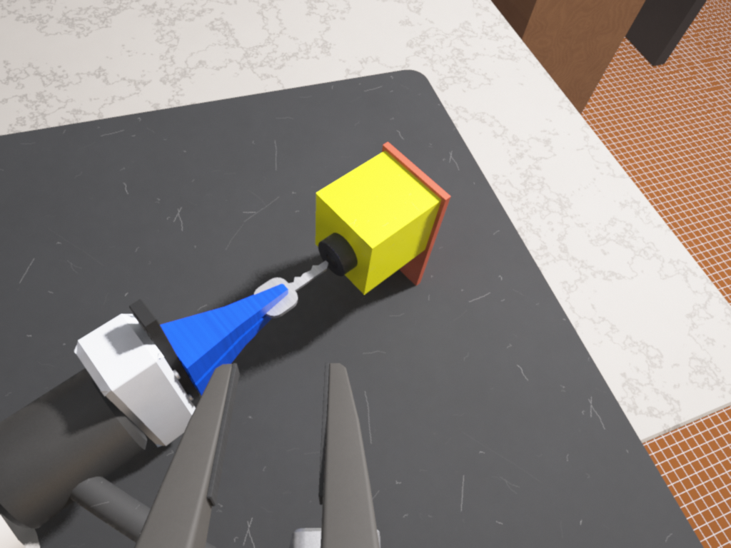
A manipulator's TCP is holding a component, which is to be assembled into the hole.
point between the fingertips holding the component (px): [286, 291]
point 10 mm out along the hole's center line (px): [317, 268]
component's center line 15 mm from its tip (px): [307, 276]
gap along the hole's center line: 2 mm
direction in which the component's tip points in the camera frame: [0.74, -0.54, 0.40]
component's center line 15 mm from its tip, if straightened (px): [307, 276]
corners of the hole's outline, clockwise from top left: [326, 253], [334, 262], [334, 264], [326, 256]

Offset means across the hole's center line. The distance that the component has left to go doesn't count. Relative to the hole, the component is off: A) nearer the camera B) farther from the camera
B

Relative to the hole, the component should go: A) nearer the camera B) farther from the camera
A
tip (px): [326, 262]
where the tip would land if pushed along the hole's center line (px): [329, 260]
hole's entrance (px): [330, 259]

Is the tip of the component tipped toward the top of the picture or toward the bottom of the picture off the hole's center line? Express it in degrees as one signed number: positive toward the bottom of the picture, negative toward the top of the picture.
0

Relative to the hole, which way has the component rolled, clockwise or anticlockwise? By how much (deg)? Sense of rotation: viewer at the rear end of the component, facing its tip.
Hard to tell from this view: probably between 11 degrees clockwise and 29 degrees anticlockwise. A closer look or another angle would help.
